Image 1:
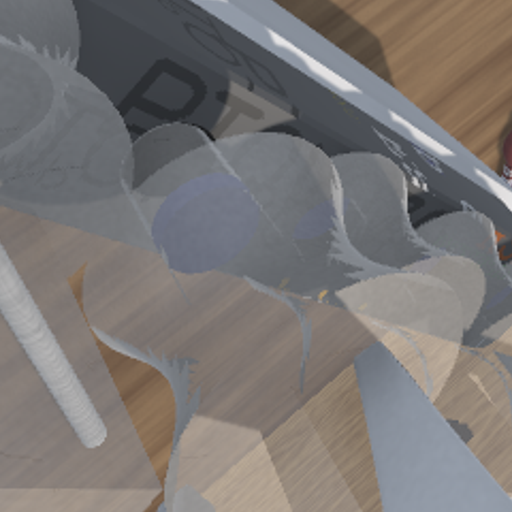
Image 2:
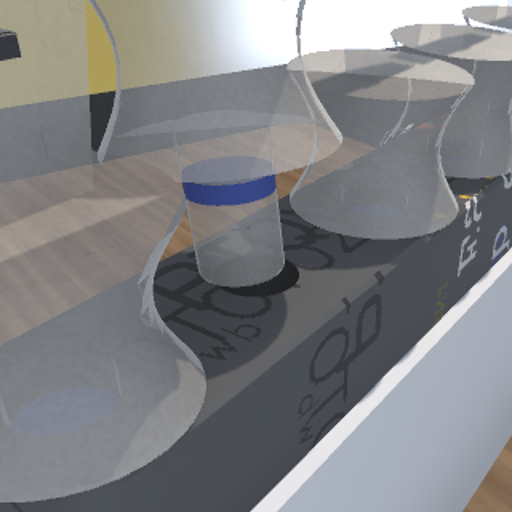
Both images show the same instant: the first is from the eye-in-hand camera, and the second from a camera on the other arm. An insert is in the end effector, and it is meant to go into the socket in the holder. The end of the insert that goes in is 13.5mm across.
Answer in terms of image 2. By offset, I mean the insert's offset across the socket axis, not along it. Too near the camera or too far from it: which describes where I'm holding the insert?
Too near the camera.
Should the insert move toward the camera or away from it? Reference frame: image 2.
away
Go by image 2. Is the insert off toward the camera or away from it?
toward
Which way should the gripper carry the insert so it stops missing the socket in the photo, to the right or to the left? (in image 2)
It should carry it to the right.
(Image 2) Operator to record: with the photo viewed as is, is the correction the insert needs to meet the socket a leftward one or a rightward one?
Rightward
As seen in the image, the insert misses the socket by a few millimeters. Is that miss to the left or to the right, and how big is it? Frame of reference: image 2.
To the left, 2.2 mm
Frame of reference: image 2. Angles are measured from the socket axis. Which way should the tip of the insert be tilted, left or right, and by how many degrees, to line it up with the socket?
Left, 4 degrees
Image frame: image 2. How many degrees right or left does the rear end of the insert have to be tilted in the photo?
4° right.
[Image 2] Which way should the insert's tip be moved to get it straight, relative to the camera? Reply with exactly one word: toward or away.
away
